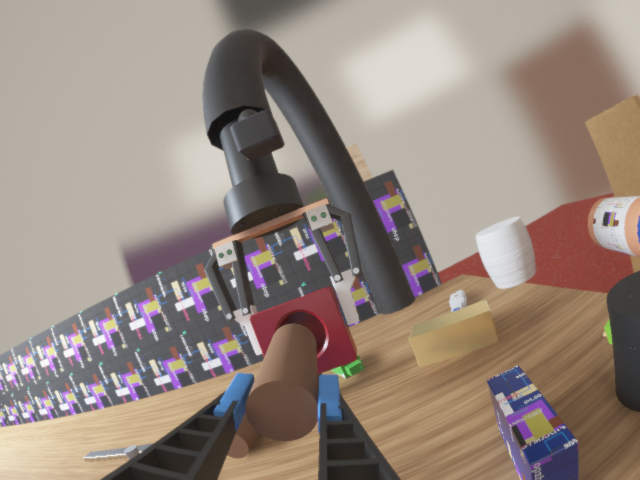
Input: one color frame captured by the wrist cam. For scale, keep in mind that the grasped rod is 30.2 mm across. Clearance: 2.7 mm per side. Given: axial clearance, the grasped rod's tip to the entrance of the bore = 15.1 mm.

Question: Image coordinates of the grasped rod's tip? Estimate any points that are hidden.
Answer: (293, 344)
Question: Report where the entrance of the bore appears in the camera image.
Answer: (300, 336)
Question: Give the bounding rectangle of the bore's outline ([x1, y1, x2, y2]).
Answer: [276, 312, 325, 360]
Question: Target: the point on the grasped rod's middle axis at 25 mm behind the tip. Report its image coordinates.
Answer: (291, 358)
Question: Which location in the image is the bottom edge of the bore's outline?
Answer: (301, 360)
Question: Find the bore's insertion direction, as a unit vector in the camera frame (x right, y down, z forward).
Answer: [0.11, 0.13, 0.99]
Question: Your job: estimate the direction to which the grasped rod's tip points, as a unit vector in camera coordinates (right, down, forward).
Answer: [-0.02, 0.00, 1.00]
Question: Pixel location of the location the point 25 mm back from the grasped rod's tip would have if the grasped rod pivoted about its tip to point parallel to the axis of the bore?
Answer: (285, 353)
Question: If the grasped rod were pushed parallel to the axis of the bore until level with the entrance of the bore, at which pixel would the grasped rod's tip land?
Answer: (297, 340)
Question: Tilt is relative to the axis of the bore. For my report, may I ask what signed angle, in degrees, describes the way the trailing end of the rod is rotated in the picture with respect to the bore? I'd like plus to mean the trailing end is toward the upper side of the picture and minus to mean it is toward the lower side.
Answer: -7°
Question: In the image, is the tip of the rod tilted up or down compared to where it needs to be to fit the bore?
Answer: up
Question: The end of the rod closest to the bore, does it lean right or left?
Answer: It leans left.
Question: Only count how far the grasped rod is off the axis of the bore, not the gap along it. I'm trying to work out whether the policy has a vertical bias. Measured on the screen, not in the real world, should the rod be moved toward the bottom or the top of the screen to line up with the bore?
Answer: Top
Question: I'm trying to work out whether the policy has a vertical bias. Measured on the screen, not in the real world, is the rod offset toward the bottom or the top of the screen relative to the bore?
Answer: Bottom
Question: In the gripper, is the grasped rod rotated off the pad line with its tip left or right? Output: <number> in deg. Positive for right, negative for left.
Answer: -2
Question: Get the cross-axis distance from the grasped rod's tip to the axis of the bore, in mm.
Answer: 3.9
